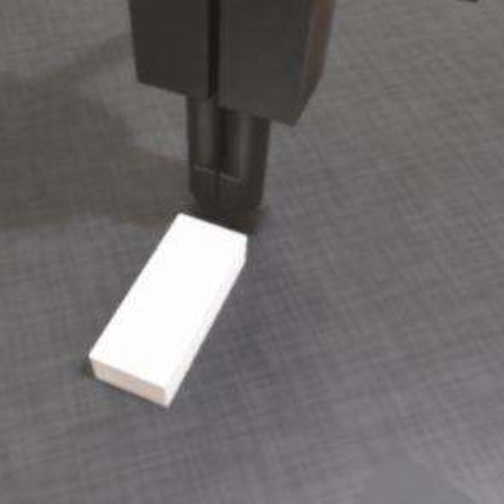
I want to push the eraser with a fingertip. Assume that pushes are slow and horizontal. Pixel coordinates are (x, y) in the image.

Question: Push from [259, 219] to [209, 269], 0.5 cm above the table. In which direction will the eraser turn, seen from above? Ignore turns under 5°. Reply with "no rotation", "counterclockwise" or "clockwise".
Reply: no rotation
